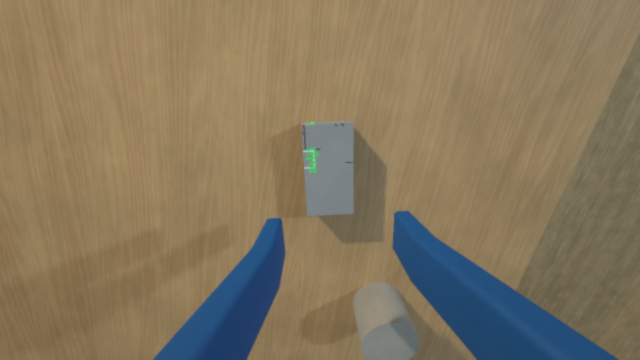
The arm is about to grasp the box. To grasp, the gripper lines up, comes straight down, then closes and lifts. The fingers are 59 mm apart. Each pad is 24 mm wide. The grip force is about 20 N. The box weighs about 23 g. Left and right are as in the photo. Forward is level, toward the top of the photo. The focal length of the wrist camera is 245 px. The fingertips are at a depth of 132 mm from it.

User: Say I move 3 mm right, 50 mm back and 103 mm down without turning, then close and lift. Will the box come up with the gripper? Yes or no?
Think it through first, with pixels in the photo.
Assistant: Open fingertips: [300, 226] and [359, 223]
Their height above the table: 9 mm
Way in: clear.
Between the pads: nothing. They close 8 mm to the side of it.
Answer: No

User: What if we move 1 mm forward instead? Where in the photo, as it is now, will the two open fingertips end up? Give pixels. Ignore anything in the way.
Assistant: [283, 236] and [393, 229]

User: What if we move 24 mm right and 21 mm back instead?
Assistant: [328, 269] and [431, 263]

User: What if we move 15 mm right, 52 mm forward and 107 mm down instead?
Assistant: [311, 122] and [377, 118]

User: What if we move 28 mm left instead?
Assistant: [231, 238] and [341, 232]
